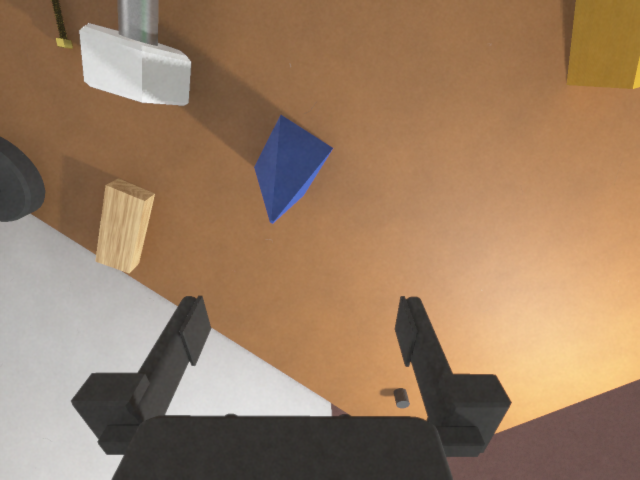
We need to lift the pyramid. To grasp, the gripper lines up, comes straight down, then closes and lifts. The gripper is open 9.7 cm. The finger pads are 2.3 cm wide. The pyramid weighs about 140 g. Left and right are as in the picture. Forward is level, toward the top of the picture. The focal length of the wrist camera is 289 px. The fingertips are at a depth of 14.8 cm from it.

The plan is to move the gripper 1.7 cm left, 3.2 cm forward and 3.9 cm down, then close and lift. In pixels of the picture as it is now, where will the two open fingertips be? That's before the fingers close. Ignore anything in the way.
[189, 222] and [359, 222]

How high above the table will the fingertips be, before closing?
13.7 cm

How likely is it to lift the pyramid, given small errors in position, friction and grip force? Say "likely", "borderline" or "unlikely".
borderline
